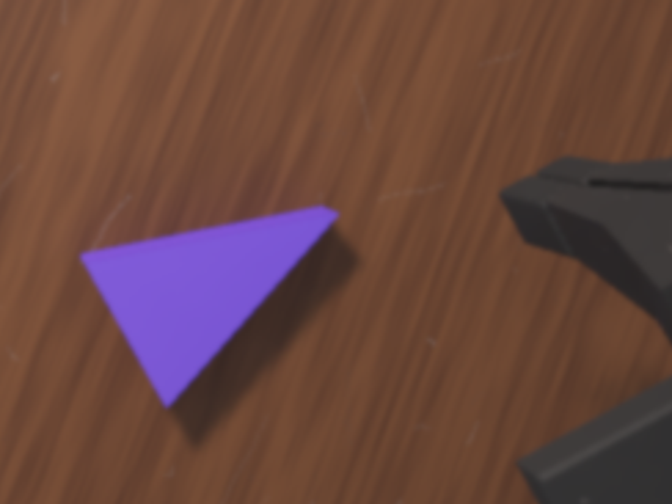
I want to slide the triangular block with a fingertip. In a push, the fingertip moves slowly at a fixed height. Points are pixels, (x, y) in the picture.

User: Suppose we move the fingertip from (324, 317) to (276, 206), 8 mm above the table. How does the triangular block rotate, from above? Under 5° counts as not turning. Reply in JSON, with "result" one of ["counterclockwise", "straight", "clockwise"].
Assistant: {"result": "counterclockwise"}
